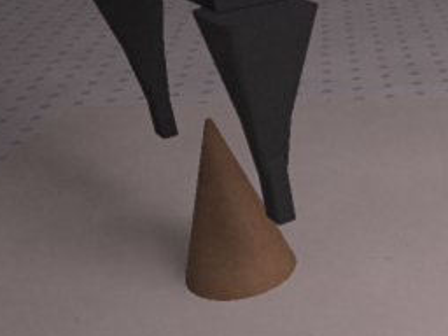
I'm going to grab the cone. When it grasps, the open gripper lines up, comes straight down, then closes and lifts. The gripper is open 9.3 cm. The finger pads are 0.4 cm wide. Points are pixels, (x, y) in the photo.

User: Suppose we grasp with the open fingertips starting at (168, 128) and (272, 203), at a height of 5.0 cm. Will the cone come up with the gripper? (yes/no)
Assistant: yes
